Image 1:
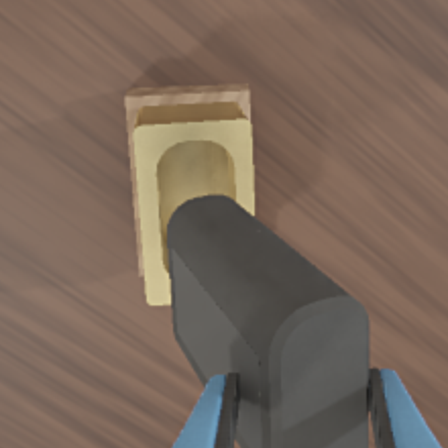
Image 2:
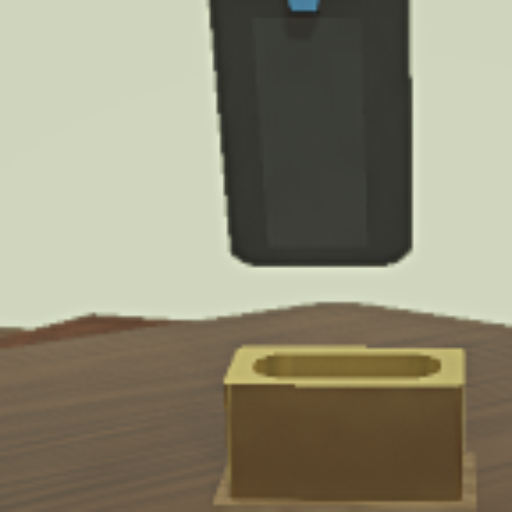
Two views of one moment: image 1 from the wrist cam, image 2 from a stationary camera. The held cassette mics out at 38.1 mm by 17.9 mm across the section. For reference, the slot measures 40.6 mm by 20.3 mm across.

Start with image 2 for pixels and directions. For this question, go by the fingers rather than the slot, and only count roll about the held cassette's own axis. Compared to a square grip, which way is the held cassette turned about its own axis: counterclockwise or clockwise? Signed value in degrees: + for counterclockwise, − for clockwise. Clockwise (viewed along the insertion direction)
-0.1
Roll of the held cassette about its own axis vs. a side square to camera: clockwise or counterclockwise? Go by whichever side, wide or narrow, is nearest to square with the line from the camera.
clockwise
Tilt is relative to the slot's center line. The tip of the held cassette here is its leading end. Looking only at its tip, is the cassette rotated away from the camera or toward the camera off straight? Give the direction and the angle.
Away from the camera, 15.4°
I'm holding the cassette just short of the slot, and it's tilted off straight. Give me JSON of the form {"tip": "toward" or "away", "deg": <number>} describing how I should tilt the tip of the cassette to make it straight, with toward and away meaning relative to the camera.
{"tip": "toward", "deg": 15.4}
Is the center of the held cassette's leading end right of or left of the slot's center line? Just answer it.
left
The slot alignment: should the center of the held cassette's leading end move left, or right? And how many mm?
5 mm right
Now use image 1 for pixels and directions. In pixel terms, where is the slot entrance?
(198, 214)
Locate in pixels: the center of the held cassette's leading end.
(206, 271)
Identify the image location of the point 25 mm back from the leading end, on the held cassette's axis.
(248, 321)
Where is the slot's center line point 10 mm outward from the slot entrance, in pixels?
(200, 228)
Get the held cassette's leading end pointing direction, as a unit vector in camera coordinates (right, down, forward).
[-0.49, -0.20, 0.85]
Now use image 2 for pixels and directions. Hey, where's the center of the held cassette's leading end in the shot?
(321, 249)
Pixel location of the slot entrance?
(347, 365)
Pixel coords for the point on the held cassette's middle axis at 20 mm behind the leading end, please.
(317, 158)
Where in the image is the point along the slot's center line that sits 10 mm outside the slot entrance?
(346, 319)
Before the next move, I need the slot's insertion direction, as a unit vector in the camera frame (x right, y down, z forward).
[0.01, 0.90, 0.44]
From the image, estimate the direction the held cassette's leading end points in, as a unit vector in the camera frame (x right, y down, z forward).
[0.02, 0.75, 0.66]
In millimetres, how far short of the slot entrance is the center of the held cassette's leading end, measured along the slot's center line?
25 mm
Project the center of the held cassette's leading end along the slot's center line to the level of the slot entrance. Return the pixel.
(324, 365)
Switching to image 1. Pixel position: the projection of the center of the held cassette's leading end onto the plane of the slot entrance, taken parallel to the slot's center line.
(200, 231)
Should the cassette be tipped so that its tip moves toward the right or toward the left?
Its tip should move toward the right.
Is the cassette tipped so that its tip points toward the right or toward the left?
Its tip points toward the left.
